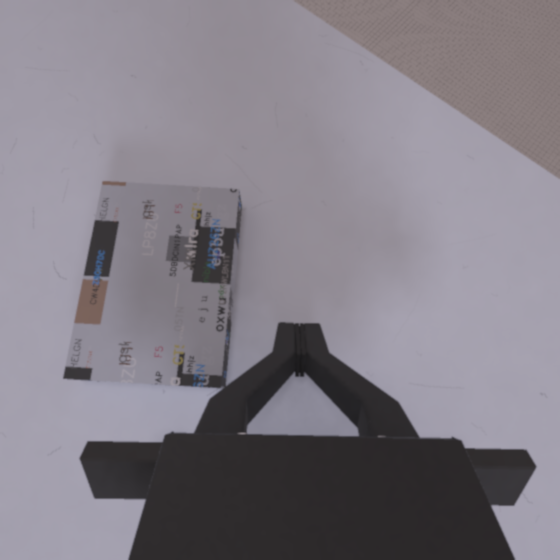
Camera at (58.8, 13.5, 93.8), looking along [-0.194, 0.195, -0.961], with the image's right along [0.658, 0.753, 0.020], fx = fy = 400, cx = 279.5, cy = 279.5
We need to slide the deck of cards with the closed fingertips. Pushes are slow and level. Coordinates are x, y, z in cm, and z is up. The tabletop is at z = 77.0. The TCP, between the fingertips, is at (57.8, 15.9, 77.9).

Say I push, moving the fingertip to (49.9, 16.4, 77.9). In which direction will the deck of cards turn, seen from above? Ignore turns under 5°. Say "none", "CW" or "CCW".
CCW
